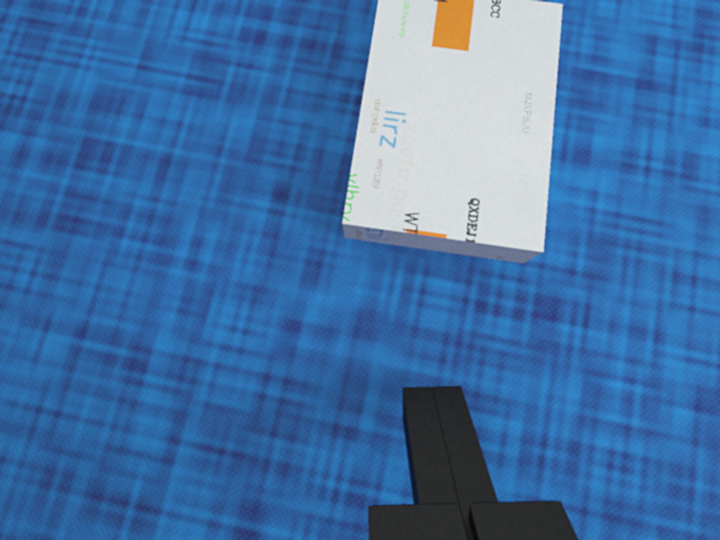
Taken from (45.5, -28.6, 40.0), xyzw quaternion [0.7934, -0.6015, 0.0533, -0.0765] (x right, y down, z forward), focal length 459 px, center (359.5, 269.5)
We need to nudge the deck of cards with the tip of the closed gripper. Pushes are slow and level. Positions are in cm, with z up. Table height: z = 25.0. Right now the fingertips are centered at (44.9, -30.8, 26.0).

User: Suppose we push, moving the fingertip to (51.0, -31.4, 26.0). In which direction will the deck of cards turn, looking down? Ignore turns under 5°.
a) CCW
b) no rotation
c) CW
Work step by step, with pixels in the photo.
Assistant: The push goes from (430, 397) to (497, 211).
In the photo, it goes mostly up.
The center of mass is at (452, 122).
The push's line passes right of the center of mass.
Pushing up, right of the center of mass, turns it counterclockwise.
Answer: a
